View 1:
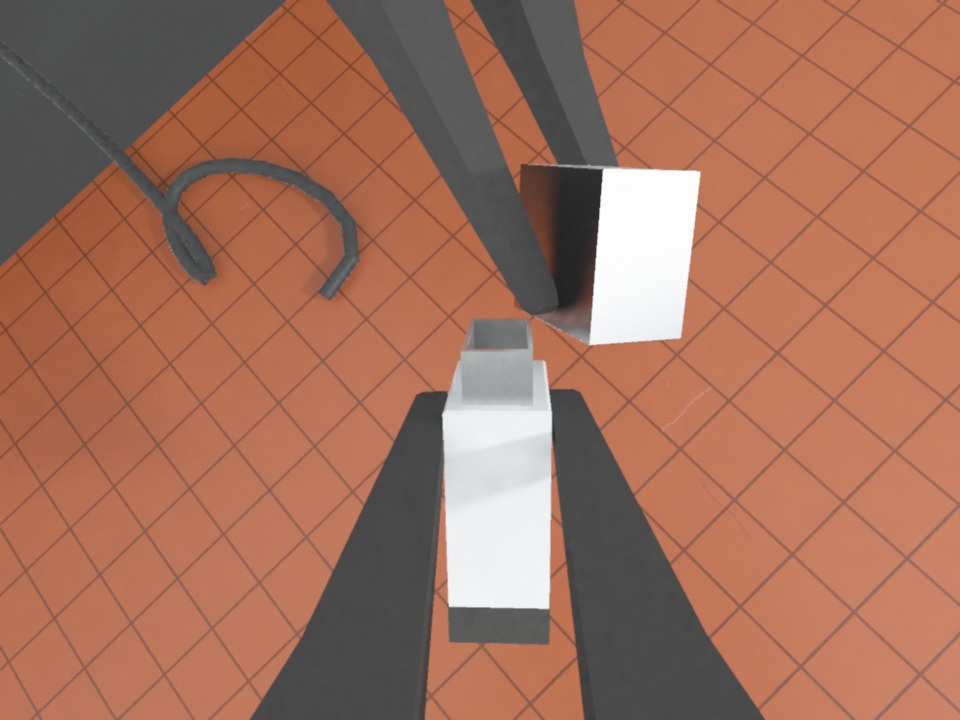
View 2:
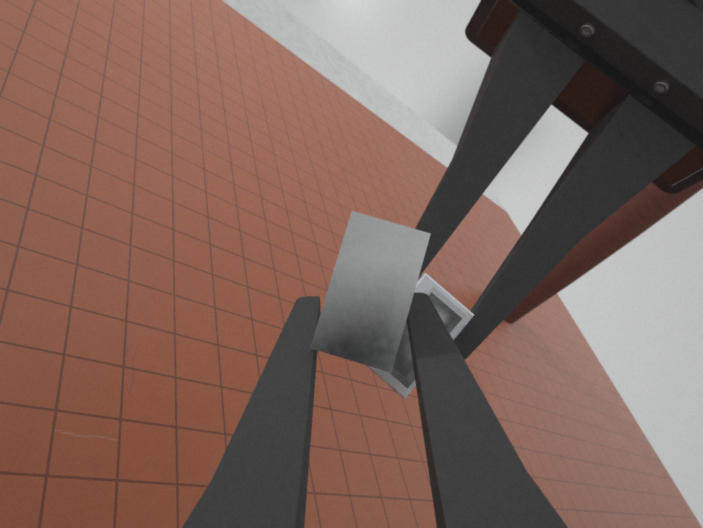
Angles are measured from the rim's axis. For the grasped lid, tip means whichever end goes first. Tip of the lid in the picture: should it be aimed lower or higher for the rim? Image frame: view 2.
higher
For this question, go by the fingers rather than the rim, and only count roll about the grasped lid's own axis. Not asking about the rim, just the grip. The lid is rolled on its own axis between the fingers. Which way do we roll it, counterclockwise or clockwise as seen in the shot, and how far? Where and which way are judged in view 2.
Counterclockwise, 18.5°
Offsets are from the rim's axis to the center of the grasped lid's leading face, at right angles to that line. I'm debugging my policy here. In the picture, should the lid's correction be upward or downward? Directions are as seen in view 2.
Downward
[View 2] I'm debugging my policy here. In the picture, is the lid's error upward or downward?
Upward
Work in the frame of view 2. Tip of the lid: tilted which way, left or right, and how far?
2.3° to the right
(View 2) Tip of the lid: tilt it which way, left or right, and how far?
2.3° to the left
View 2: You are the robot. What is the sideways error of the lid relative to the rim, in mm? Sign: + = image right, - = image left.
-15 mm
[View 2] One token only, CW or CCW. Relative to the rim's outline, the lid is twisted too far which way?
CCW
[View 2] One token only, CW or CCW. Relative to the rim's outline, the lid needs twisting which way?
CW
